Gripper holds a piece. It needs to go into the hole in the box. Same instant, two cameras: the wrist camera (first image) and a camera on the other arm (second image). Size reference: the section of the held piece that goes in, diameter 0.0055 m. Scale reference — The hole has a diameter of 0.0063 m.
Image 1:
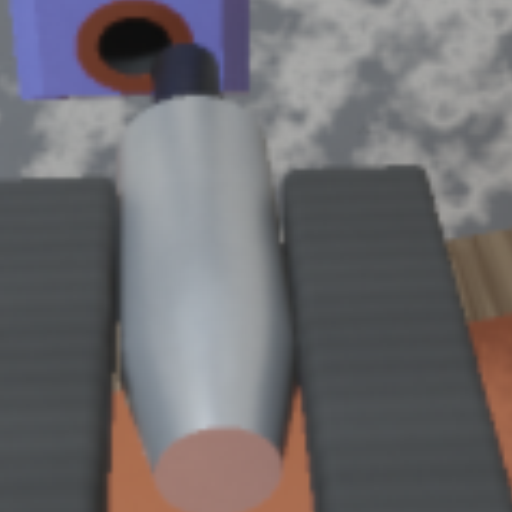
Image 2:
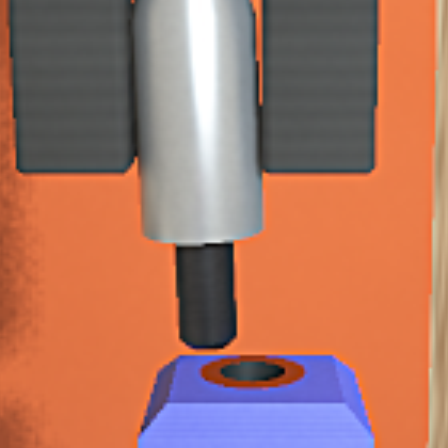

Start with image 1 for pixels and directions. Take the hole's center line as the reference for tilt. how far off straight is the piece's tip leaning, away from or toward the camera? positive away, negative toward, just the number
+3°
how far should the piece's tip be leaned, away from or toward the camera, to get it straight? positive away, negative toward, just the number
-3°
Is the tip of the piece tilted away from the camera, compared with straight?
Yes
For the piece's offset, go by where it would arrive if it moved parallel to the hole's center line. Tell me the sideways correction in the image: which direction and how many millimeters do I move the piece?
Left, 4.1 mm
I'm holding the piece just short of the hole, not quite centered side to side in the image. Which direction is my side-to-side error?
Rightward.
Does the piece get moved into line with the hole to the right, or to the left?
left
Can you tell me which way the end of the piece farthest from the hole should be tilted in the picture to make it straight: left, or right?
Left
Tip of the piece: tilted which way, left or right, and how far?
2° to the left
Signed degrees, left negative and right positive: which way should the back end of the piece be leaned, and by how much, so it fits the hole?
-2°
